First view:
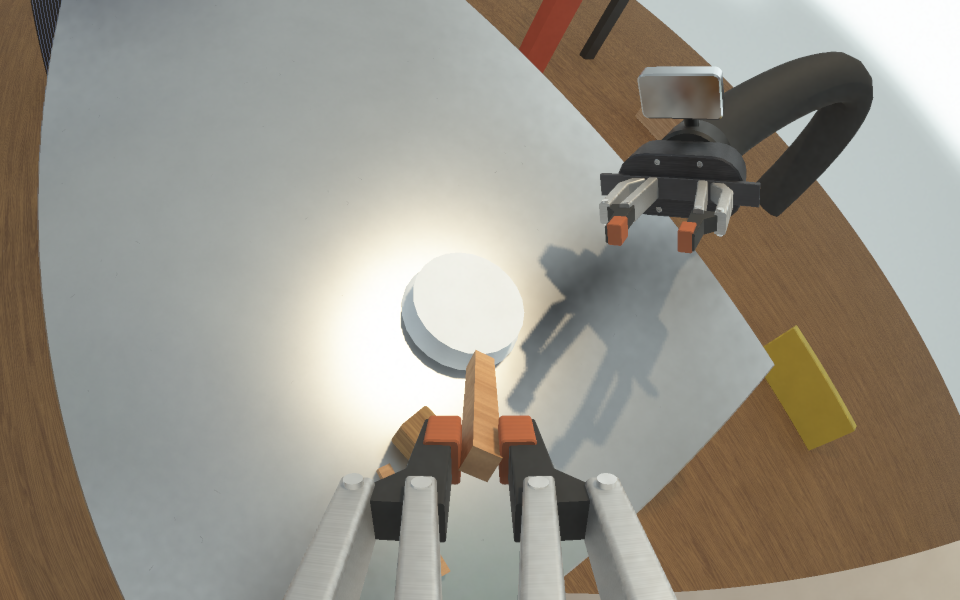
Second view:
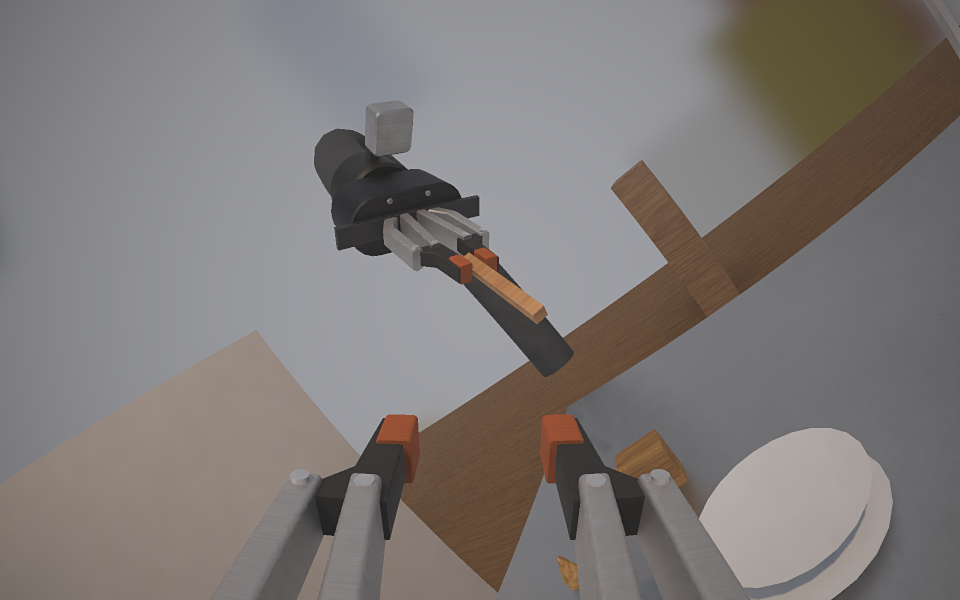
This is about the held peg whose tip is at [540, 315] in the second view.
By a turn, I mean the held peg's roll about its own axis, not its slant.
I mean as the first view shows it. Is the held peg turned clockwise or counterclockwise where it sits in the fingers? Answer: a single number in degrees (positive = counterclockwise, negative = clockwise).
-27
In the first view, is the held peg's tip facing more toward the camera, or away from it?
away
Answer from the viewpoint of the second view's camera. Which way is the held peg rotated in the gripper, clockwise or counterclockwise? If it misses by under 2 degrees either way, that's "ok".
counterclockwise
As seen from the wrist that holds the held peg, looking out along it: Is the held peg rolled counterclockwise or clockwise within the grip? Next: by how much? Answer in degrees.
clockwise, 27 degrees
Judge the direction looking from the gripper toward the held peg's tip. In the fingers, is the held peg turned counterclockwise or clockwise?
clockwise
